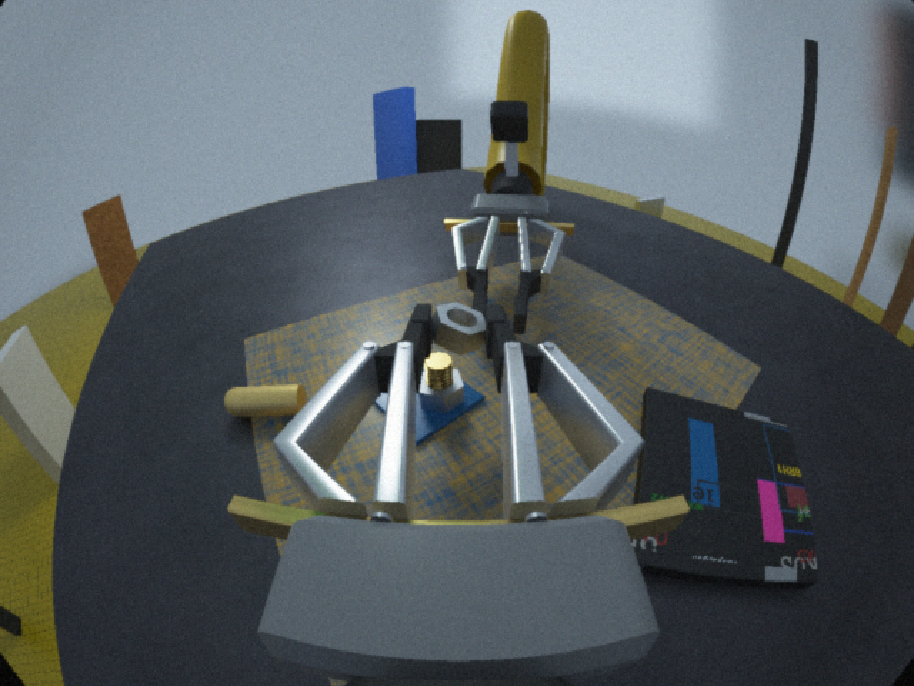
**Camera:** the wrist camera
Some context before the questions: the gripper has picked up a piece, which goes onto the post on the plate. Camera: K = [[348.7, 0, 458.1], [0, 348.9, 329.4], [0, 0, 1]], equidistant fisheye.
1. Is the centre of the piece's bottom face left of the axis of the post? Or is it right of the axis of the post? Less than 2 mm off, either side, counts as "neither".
Right
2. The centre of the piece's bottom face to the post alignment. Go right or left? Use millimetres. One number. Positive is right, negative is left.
-9.2
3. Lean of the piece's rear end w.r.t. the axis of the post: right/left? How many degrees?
17° right
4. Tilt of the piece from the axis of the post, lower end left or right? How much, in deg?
17° left
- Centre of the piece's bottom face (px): x=454, y=338
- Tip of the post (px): x=438, y=360
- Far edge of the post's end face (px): x=438, y=352
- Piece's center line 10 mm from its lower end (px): x=460, y=322
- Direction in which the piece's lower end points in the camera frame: [-0.29, 0.80, 0.53]
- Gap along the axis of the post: 15.8 mm
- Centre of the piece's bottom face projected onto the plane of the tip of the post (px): x=454, y=361
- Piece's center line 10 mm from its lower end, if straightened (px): x=454, y=322
